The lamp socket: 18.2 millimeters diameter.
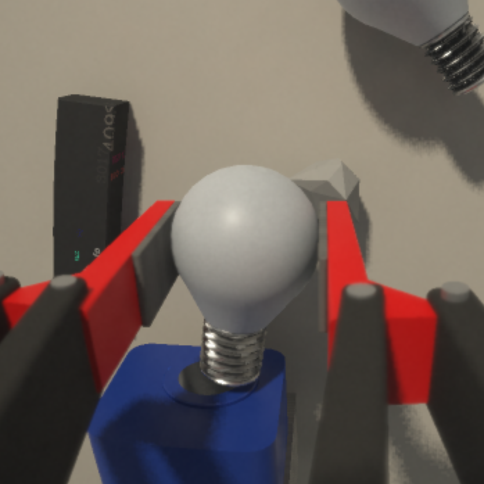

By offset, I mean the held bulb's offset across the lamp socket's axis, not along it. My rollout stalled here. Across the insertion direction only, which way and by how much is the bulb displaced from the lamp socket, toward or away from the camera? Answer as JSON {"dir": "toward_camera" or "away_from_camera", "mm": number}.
{"dir": "toward_camera", "mm": 4.2}

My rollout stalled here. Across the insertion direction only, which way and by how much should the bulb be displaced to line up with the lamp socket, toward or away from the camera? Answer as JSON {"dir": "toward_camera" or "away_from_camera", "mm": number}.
{"dir": "away_from_camera", "mm": 4.2}

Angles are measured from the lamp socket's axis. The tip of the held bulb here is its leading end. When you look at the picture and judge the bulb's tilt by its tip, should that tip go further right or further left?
The tip should go further right.

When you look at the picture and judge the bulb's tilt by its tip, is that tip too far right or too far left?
The tip is too far left.

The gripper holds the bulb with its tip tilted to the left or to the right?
The tip is tilted to the left.

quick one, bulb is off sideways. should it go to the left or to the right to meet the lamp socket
to the left

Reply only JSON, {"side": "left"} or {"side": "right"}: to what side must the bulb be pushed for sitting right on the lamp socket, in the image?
{"side": "left"}

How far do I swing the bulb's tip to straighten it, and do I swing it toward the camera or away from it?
3°, toward the camera

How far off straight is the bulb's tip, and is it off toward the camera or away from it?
3°, away from the camera
